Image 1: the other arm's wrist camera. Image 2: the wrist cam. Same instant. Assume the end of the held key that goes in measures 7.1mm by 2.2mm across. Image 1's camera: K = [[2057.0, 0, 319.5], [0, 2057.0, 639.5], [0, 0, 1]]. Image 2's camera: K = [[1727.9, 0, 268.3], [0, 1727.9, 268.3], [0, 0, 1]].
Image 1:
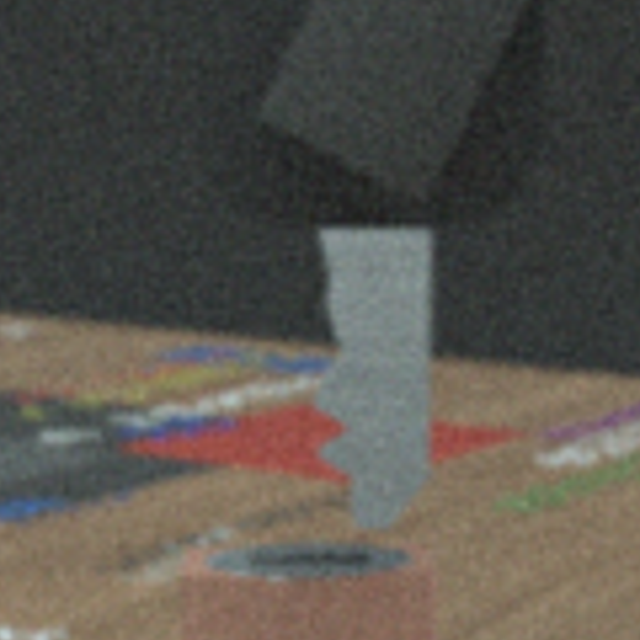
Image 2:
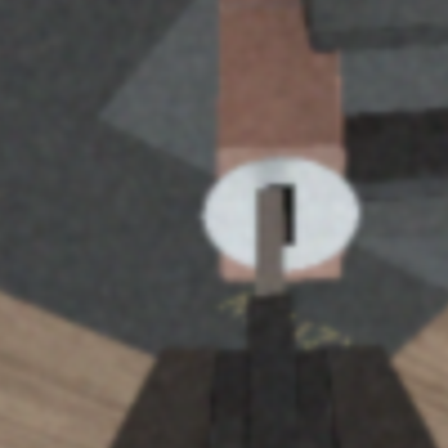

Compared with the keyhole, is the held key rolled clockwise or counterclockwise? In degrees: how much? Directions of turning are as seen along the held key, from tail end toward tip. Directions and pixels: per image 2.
0°
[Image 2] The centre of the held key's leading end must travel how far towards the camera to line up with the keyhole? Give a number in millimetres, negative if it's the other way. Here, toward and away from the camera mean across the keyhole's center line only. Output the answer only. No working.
-3.9
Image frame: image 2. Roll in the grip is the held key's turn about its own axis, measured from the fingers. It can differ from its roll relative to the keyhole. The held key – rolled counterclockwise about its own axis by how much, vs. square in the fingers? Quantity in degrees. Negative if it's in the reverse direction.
0
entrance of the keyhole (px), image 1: [308, 559]
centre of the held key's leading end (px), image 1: [371, 524]
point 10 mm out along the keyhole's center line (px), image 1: [306, 397]
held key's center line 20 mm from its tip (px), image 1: [369, 195]
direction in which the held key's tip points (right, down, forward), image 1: [0.01, 0.98, 0.20]
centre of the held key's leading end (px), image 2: [269, 197]
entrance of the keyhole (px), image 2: [281, 215]
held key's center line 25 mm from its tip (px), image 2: [272, 429]
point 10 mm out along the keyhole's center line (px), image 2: [283, 299]
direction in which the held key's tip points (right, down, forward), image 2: [-0.01, -0.70, 0.71]
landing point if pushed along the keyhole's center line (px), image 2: [268, 181]
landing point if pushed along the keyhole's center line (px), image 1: [371, 556]
